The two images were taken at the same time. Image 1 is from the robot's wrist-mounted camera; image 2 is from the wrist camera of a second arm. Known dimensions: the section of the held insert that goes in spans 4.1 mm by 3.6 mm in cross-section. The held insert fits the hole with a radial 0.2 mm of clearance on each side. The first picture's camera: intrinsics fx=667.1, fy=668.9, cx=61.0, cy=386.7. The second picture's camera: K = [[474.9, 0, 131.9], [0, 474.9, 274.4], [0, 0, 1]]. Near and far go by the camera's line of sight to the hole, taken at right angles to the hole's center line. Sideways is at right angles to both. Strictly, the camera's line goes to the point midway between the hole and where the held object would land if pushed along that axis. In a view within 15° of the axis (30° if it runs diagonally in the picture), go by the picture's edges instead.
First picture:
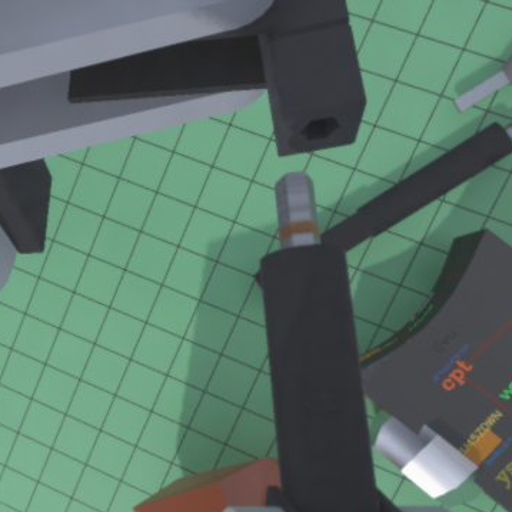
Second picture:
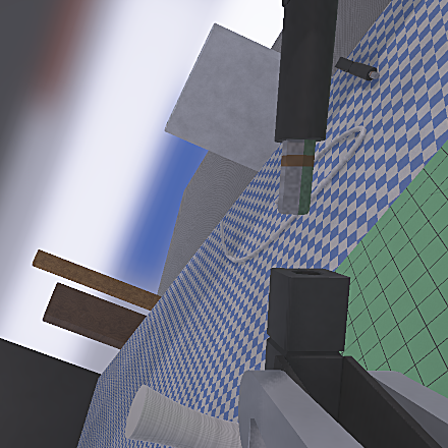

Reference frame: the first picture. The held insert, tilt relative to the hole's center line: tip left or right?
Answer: Right
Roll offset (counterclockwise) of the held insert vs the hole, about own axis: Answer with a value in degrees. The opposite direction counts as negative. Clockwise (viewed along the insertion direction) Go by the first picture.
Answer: -2
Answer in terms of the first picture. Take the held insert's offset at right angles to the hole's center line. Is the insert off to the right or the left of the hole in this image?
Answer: The left
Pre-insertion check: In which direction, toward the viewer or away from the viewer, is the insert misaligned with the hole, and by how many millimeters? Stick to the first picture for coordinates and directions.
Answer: Toward the viewer, 5.2 mm
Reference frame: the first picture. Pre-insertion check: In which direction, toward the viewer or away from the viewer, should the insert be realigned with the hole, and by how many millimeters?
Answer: Away from the viewer, 5.2 mm
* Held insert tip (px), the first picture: [293, 179]
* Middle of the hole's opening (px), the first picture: [319, 129]
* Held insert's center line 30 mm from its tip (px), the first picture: [323, 449]
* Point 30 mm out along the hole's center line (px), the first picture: [364, 371]
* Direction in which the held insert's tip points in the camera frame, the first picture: [-0.01, -0.97, 0.26]
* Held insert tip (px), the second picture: [293, 213]
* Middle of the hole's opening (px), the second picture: [308, 272]
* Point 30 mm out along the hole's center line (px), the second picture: [323, 52]
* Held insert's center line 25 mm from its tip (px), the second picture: [310, 7]
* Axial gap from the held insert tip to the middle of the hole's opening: 8.5 mm
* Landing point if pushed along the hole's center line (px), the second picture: [288, 277]
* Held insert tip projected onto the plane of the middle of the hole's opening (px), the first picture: [282, 114]
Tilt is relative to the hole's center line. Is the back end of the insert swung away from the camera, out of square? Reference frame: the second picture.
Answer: No
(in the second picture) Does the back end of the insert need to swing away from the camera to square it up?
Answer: Yes
